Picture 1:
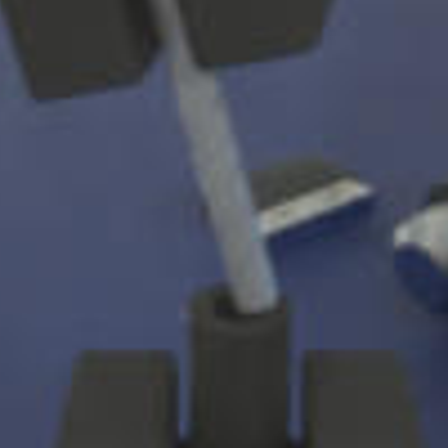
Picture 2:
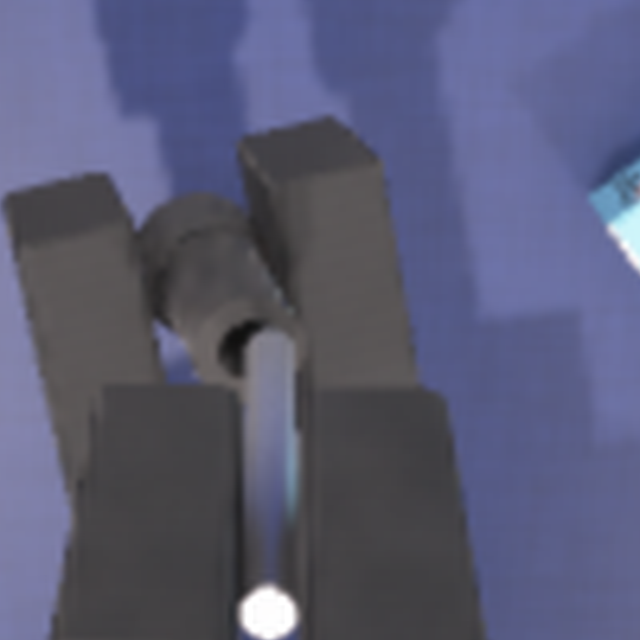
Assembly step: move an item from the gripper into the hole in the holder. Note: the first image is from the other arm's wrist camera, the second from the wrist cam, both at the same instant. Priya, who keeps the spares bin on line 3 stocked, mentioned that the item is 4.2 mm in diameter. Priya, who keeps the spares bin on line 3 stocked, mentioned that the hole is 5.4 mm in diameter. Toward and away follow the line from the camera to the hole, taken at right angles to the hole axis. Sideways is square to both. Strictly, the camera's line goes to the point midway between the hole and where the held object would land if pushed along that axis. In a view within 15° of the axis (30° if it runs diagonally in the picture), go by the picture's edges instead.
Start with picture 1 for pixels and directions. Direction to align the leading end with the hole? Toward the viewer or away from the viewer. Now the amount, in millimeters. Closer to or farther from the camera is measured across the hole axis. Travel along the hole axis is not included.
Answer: 0.2 mm away
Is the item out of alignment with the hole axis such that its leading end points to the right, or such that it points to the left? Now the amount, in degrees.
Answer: 14 degrees right
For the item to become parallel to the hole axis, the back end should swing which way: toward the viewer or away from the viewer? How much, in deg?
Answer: 1 degree toward
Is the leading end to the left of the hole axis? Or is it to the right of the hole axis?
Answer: Right
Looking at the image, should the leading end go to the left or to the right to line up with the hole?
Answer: Left
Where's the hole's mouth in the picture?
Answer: [239, 307]
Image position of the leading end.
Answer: [258, 303]
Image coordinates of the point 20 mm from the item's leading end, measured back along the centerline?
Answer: [204, 115]
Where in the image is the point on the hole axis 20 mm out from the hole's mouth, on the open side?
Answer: [238, 115]
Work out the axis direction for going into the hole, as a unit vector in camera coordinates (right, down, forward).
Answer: [0.02, 0.92, 0.38]
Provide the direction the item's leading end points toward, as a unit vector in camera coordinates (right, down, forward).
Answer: [0.26, 0.90, 0.34]
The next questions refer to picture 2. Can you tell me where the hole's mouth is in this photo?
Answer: [249, 349]
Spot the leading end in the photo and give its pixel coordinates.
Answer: [270, 349]
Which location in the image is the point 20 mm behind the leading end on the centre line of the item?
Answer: [269, 462]
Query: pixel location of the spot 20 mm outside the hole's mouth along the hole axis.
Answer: [307, 453]
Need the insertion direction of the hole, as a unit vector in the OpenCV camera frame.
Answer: [-0.20, -0.28, 0.94]
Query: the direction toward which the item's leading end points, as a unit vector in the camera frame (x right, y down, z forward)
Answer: [0.04, -0.31, 0.95]
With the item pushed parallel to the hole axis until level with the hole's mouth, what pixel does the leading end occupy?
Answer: [269, 347]
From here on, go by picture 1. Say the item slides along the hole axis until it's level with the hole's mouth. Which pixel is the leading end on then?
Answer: [258, 308]
